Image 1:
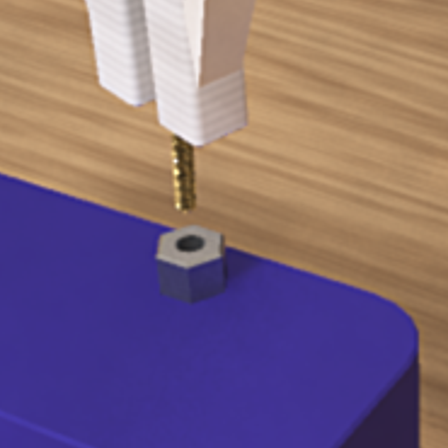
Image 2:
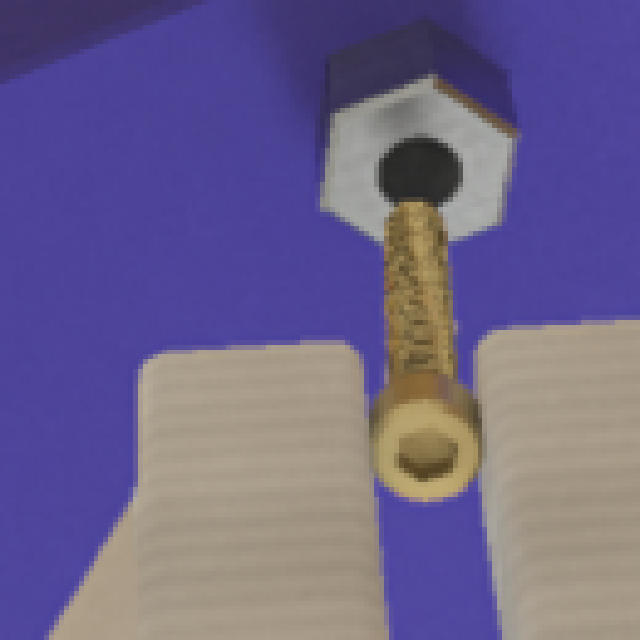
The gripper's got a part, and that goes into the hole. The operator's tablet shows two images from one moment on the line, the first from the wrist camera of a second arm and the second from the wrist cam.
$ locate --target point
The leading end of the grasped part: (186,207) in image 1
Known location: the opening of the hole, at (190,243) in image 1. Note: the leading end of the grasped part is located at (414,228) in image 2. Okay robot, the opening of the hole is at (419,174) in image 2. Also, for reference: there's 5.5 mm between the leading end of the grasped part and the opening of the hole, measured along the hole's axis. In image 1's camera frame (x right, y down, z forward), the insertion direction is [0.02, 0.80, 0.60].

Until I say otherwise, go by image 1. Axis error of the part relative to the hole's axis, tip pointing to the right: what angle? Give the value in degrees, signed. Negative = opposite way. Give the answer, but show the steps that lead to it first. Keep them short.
Tip at (186,207)
10 mm back along its center line: (182,140)
If it were straight, that would be at (179,143)
The difference has a component of 3.6 px to the right
At about 7.65 px/mm, that's 3.6 / 7.65 = 0.5 mm
Its rear end leans asin(0.5 / 10) = 3° that way, so its tip points to the left
=> -3

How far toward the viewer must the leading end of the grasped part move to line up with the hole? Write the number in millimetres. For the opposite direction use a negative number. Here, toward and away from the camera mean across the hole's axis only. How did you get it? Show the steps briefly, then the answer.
Image 1: tip at (186,207), hole at (190,243)
Image 2: tip at (414,228), hole at (419,174)
Let g be the gap along the axis, d the offset away from image 1's camera, and s the offset to the right in image 1
s ≈ -0.1 mm
In image 1 it looks 4.9 mm out along the axis: 0.83 g + 0.56 d = 4.9
In image 2 it looks 2.4 mm out along the axis: 0.5 g - 0.52 d - 0.69 s = 2.4
Solving: g = 5.4 mm, d = 0.7 mm
=> 0.7

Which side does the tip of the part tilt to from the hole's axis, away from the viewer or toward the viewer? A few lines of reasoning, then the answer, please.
If it were straight, the part would be seen about 57° from end-on
It's seen about 62° from end-on
Its rear end leans 62 - 57 = 5° away from the viewer, so its tip points toward the viewer
=> toward

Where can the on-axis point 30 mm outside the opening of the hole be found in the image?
(169,46)

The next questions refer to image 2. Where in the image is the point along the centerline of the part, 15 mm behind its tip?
(423,387)

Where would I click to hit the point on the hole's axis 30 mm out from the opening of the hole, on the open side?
(472,555)

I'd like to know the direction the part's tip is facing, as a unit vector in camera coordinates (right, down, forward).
[0.03, -0.45, 0.89]

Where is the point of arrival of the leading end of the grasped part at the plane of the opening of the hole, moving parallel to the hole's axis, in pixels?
(406,169)

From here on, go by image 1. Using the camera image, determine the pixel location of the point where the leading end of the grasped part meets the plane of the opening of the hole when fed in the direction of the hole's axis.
(189,241)

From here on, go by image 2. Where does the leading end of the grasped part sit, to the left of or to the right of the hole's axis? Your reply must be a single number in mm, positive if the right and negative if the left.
-0.6

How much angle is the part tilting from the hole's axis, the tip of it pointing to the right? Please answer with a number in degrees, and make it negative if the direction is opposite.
2

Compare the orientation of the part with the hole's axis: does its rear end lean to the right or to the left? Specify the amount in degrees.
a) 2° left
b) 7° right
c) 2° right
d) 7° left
a

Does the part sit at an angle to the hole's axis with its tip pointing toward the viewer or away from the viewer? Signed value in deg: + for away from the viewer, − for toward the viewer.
5

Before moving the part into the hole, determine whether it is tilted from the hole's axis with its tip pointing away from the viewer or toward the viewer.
away
